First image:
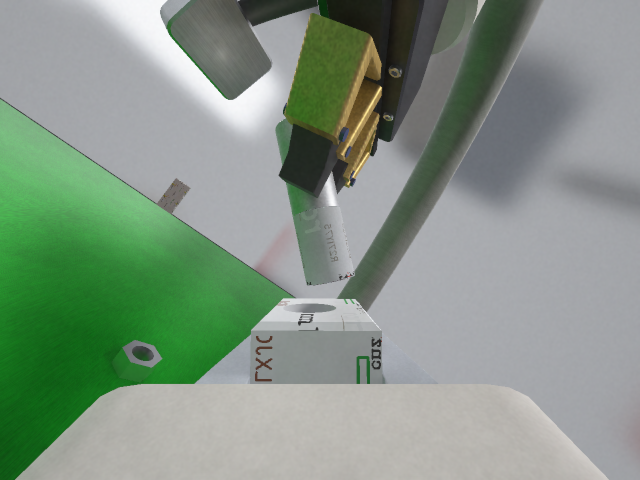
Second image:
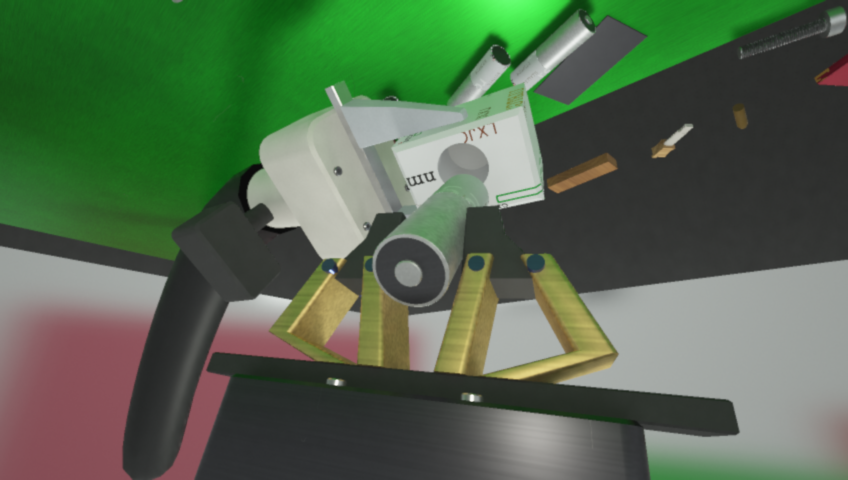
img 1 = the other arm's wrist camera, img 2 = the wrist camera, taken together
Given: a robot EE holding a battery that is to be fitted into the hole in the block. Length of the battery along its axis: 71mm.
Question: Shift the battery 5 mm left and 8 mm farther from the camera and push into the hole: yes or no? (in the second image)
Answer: No. That move goes the wrong way. Tilt the battery's back end 6° right and 10° farther from the camera, pivoting on its tip. Move the battery 5 mm left and 8 mm closer to the camera. Then slide it straight in.
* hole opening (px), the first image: (309,307)
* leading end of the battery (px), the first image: (330,280)
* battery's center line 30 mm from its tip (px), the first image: (316,212)
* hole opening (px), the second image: (462,168)
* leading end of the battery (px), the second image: (464,198)
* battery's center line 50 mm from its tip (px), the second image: (431,242)
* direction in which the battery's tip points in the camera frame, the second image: [0.30, -0.37, 0.88]
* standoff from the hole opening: 11 mm
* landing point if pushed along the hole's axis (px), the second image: (468,186)
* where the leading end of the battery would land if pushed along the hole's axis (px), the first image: (330,308)
